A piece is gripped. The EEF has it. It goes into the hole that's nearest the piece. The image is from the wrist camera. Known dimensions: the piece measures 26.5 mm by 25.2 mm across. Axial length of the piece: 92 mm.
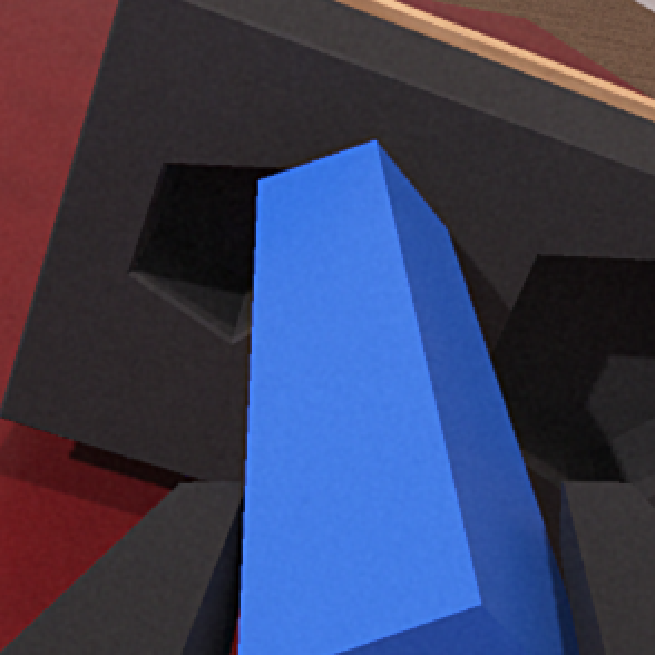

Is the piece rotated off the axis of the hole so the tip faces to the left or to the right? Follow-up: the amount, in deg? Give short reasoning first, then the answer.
Tip at [345, 234]
50 mm back along its center line: [371, 431]
If it were straight, that would be at [315, 436]
The difference has a component of 52.0 px to the right
At about 10.13 px/mm, that's 52.0 / 10.13 = 5.1 mm
Its rear end leans asin(5.1 / 50) = 6° that way, so its tip points to the left
So: Left, 6 degrees
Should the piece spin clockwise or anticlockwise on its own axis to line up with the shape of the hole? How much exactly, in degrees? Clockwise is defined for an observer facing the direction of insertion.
Clockwise, 21 degrees
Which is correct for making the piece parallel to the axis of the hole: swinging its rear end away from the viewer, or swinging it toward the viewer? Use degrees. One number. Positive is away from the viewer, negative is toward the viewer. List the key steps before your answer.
If it were straight, the piece would be seen about 24° from end-on
It's seen about 23° from end-on
Its rear end leans 24 - 23 = 1° toward the viewer, so its tip points away from the viewer
So: +1
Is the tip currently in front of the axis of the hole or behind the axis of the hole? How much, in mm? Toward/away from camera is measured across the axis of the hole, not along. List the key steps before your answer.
Tip at [345, 234], hole at [230, 248]
Gap along the axis ≈ 12.2 mm
Pushed straight in, it lands at [350, 200]
Its miss has a component of 75.9 px toward the viewer
Scale that way ≈ 6.26 px/mm
Offset = 75.9 / 6.26 = 12.1 mm
So: In front, 12.1 mm
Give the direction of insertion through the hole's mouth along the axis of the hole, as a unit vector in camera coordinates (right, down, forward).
[-0.01, -0.39, 0.92]
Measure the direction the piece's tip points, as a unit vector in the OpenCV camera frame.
[-0.12, -0.38, 0.92]
